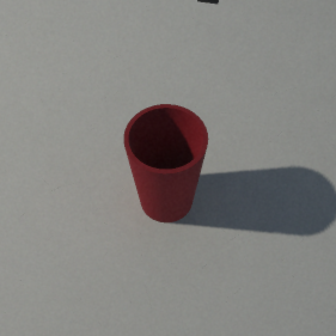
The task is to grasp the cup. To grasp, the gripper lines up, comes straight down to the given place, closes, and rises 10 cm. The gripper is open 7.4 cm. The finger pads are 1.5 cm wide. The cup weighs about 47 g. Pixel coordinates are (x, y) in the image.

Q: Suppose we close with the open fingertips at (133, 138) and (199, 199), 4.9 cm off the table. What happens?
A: It's held firmly, and lifts cleanly.
